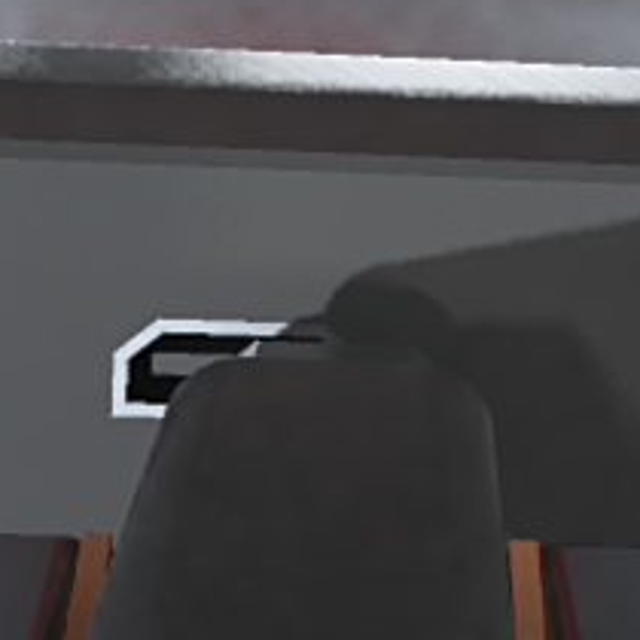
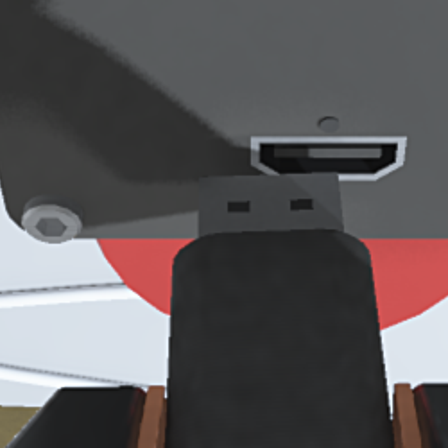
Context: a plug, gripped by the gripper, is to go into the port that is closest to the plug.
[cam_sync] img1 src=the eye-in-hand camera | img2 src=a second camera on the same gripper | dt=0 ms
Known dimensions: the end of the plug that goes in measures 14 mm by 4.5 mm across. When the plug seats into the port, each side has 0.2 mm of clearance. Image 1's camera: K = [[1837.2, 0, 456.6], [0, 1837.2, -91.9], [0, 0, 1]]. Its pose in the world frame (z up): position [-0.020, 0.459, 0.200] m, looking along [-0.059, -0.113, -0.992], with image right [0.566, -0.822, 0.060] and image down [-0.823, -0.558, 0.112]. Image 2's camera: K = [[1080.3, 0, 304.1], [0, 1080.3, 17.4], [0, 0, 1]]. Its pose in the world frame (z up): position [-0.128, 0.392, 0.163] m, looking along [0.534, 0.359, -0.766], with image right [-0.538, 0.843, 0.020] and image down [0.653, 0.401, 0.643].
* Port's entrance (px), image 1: [239, 370]
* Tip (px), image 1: [335, 377]
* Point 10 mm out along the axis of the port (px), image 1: [229, 432]
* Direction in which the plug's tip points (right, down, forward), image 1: [-0.02, -0.11, 0.99]
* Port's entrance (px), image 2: [327, 158]
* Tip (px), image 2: [268, 187]
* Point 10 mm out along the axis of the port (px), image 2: [331, 234]
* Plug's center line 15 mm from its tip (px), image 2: [274, 312]
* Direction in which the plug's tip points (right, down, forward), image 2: [-0.06, -0.64, 0.76]
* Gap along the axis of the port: 3 mm
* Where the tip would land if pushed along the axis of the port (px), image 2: [269, 164]
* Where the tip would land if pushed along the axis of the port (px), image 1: [335, 359]
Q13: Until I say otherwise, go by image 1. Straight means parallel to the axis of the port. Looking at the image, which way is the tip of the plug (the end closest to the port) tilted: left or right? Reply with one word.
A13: right
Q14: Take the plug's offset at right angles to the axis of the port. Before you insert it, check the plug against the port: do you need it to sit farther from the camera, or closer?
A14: Farther
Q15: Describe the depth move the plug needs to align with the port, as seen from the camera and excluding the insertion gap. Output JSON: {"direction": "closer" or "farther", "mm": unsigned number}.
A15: {"direction": "farther", "mm": 1}
